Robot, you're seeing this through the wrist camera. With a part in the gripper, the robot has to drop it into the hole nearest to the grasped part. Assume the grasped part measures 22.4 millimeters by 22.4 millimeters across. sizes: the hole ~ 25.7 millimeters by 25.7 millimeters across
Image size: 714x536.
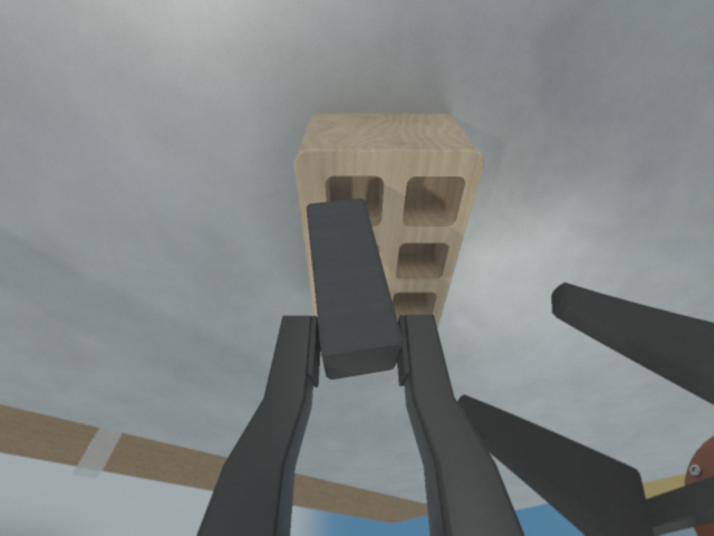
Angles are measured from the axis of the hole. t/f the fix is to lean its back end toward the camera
true
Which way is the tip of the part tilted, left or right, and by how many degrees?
Left, 10 degrees
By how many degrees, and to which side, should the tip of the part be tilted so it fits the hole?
10° to the right
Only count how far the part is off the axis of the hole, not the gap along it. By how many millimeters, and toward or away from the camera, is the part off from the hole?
3 mm toward the camera.
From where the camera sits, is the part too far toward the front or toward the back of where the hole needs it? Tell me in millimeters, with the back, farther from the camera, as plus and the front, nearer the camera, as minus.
-3 mm
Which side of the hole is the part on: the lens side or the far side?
the lens side
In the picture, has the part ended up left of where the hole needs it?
Yes
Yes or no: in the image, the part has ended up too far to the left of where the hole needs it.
Yes
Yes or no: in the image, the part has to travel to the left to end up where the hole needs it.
No
